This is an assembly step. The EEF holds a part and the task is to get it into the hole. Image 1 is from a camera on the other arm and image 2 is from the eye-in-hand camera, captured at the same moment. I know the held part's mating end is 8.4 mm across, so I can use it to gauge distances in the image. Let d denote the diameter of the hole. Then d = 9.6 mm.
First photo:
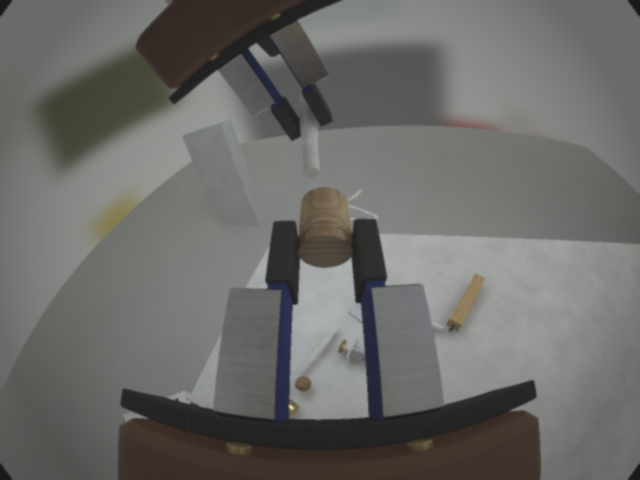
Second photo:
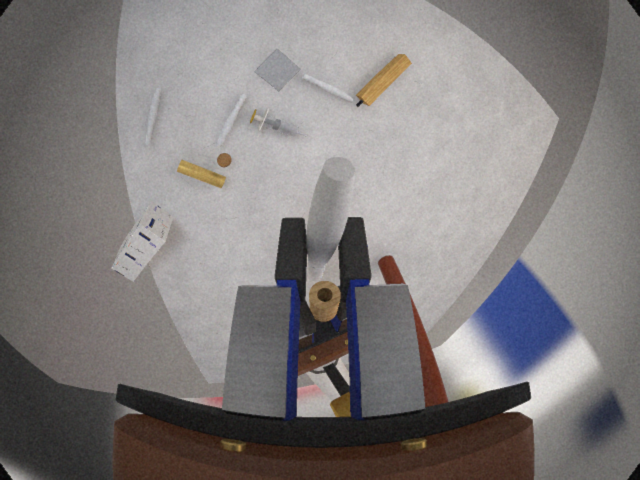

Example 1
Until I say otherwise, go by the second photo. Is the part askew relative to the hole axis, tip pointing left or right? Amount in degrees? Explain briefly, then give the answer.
Tip at x=314, y=273
50 mm back along its center line: x=324, y=231
If it were straight, that would be at x=315, y=203
The difference has a component of 10.6 px right
At about 2.96 px/mm, that's 10.6 / 2.96 = 3.6 mm
Its rear end leans asin(3.6 / 50) = 4° that way, so its tip points left
So: left, 4 degrees
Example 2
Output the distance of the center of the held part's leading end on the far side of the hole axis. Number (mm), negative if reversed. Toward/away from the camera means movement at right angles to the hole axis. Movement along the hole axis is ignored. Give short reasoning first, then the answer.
The second photo: tip at x=314, y=273, hole at x=324, y=294
The first photo: tip at x=311, y=172, hole at x=324, y=205
Let g be the gap along the axis, d the offset away from the second photo's camera, and s the offset to the right in the second photo
s ≈ -6.5 mm
In the second photo it looks 10.3 mm out along the axis: 0.41 g + 0.91 d + 0.05 s = 10.3
In the first photo it looks 16.6 mm out along the axis: 0.69 g - 0.64 d + 0.34 s = 16.6
Solving: g = 26.9 mm, d = -0.4 mm
So: -0.4
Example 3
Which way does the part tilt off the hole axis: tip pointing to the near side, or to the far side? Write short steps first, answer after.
If it were straight, the part would be seen about 29° from end-on
It's seen about 16° from end-on
Its rear end leans 29 - 16 = 13° to the near side, so its tip points to the far side
So: far side
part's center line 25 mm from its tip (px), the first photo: x=309, y=139
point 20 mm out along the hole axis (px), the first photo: x=323, y=176
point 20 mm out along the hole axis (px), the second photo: x=326, y=279
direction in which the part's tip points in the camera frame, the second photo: [-0.08, 0.40, 0.91]
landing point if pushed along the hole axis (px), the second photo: x=314, y=294
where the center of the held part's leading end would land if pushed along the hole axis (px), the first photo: x=310, y=210
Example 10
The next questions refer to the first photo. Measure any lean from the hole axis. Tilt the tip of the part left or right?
Left
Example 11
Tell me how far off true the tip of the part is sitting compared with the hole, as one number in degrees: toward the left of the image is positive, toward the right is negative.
-3°
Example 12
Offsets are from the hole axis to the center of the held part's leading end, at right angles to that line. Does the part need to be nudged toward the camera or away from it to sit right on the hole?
Toward it
